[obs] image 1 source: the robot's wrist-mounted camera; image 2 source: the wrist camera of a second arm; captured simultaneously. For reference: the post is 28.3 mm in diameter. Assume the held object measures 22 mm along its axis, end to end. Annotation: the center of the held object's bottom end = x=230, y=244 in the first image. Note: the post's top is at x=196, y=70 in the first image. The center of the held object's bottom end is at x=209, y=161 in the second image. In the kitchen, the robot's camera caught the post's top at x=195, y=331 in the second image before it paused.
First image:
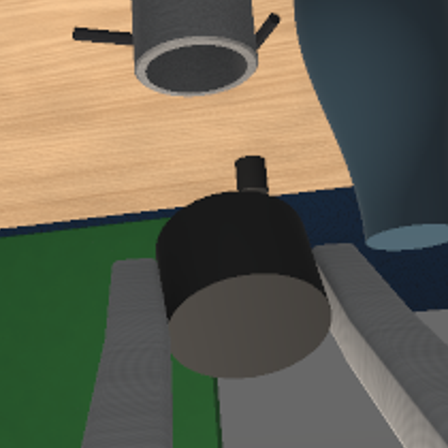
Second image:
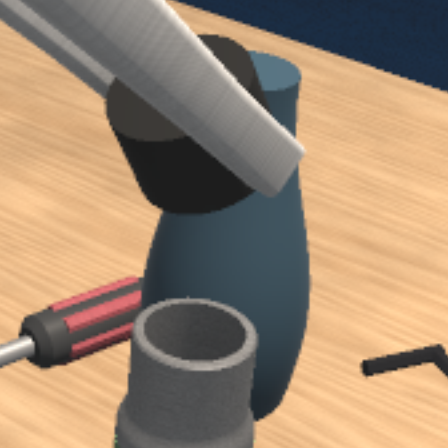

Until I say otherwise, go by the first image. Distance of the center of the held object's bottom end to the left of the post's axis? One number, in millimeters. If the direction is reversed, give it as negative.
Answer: -4.1
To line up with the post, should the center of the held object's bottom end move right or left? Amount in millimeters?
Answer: 4.1 mm left
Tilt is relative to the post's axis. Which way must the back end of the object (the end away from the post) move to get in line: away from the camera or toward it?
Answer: Away from the camera
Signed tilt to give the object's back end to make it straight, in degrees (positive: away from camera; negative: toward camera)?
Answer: +27°
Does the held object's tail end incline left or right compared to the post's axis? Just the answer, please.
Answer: right
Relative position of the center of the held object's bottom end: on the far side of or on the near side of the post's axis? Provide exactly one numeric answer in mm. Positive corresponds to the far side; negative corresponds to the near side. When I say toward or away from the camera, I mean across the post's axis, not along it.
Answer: +3.8
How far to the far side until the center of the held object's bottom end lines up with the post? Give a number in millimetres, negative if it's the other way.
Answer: -3.8
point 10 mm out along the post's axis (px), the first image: x=199, y=109
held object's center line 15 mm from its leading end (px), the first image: x=242, y=300
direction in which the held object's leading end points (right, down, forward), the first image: [-0.07, -0.62, 0.78]
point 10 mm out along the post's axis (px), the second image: x=199, y=293
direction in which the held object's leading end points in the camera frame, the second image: [0.29, 0.67, 0.68]
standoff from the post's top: 40.0 mm
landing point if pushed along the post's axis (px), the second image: x=193, y=317
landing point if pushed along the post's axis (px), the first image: x=214, y=76
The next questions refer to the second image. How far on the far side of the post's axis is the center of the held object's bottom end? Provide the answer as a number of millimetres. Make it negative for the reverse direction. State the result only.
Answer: +5.6
